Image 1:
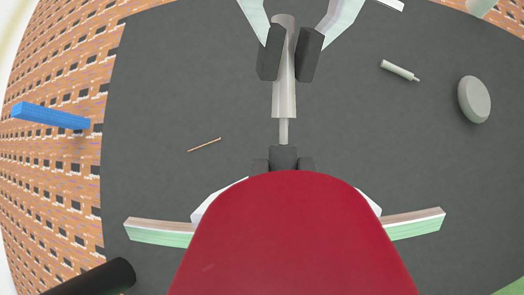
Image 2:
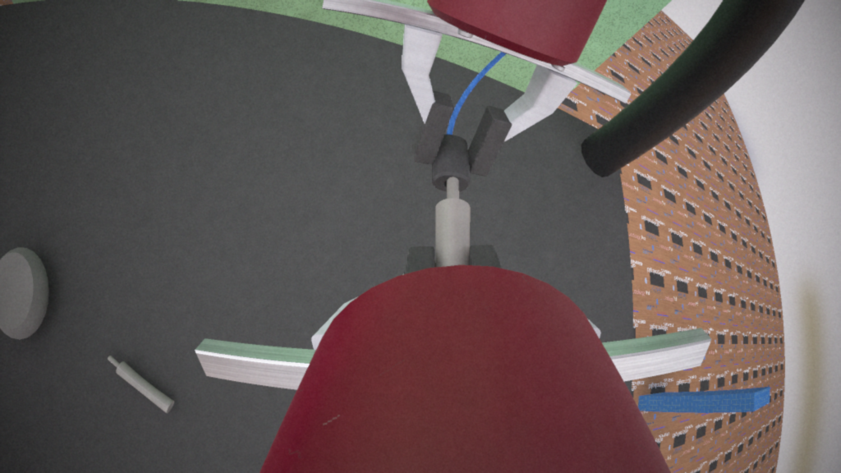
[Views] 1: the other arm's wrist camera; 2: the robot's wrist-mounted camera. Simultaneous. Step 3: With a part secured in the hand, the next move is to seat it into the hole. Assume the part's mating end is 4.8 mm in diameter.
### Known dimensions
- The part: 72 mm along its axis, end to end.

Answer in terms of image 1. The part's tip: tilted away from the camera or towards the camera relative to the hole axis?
Away

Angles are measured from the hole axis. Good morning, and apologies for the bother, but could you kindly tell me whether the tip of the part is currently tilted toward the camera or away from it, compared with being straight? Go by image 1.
Away

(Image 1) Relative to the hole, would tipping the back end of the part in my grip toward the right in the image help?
No

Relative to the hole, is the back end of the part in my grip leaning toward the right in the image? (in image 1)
Yes

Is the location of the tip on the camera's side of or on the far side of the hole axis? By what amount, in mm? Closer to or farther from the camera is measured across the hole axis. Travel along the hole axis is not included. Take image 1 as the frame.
3.0 mm to the camera's side

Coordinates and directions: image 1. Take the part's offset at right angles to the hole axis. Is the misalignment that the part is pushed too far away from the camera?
No
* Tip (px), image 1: [283, 144]
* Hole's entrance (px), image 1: [283, 144]
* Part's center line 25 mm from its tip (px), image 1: [283, 98]
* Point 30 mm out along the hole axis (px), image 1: [281, 90]
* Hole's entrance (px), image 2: [450, 184]
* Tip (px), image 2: [452, 180]
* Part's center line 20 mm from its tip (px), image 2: [452, 221]
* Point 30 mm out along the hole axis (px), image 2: [451, 248]
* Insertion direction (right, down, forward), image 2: [0.02, -0.88, 0.47]
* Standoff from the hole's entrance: 0.3 mm
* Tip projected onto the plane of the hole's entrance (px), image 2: [452, 179]
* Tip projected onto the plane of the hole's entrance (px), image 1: [283, 144]

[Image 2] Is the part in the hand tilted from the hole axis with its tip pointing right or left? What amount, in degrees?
1° right
